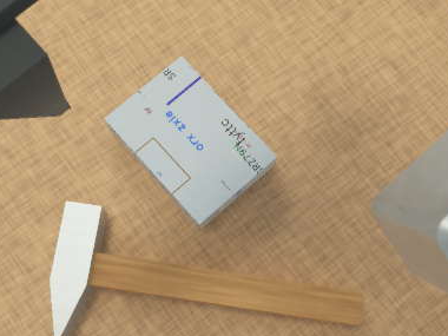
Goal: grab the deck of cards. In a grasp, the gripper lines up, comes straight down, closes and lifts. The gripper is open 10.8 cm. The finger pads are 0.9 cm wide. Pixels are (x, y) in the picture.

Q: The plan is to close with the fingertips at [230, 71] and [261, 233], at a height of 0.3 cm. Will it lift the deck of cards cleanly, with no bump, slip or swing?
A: No
